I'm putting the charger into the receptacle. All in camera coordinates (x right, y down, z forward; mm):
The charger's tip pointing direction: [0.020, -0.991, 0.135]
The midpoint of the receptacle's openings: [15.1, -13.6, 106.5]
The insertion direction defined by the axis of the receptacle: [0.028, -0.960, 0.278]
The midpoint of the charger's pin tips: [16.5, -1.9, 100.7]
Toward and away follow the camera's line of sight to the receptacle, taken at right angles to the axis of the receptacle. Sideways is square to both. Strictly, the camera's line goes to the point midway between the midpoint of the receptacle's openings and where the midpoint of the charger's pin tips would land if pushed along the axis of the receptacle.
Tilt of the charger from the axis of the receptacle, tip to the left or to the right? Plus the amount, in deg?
1° right
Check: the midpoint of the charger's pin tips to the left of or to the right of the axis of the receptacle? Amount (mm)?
2.1 mm right
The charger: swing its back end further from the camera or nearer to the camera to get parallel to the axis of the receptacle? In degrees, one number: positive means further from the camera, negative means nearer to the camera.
-8
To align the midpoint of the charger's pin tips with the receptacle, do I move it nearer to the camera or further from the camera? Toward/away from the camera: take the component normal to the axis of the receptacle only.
further
